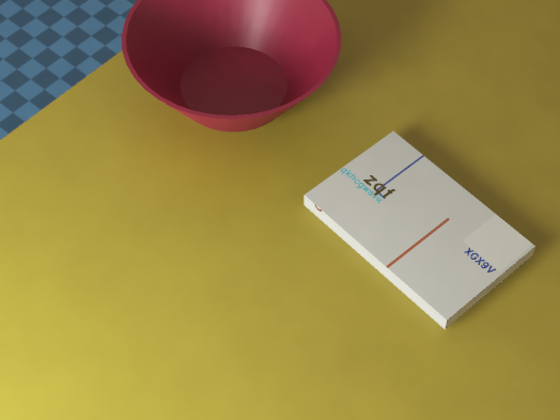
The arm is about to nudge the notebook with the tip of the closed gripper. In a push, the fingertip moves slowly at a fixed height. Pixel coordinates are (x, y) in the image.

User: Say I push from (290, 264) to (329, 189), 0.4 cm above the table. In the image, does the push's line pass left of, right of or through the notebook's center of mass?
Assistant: Left of it

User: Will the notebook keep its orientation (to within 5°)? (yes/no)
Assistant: no
